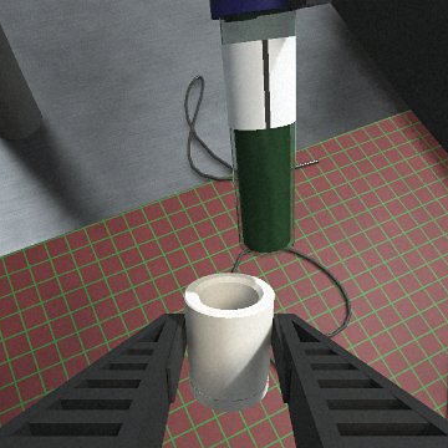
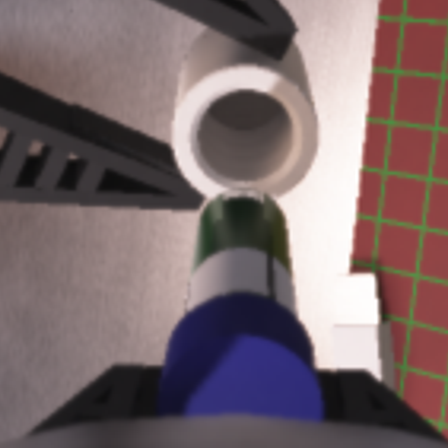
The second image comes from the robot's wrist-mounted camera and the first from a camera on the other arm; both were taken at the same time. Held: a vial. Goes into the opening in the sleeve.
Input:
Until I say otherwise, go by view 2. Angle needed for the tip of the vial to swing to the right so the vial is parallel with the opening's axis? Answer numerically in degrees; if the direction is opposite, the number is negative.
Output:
-0.9
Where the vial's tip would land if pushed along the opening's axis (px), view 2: (241, 201)
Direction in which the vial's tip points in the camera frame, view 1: [0.10, 0.82, 0.56]
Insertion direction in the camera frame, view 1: [0.00, 0.87, 0.50]
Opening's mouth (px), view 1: (228, 291)
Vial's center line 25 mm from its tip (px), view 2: (241, 288)
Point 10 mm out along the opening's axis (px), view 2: (247, 161)

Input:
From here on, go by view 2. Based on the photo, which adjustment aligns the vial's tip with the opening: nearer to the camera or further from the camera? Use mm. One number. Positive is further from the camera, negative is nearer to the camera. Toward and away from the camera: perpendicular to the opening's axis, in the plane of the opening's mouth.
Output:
-10.8

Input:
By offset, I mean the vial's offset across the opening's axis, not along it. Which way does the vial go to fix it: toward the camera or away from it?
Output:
Toward the camera, 10.8 mm.
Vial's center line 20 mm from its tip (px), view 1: (263, 166)
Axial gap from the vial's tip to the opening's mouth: 11.2 mm
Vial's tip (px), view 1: (267, 245)
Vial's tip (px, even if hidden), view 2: (242, 229)
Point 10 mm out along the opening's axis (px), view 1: (228, 256)
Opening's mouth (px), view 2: (246, 139)
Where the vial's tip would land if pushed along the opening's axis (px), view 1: (265, 284)

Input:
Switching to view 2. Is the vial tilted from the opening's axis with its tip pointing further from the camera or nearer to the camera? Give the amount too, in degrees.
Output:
7.0 degrees further

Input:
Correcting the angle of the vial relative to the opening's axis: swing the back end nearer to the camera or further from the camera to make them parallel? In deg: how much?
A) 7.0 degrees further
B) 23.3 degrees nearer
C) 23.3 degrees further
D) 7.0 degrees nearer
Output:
A
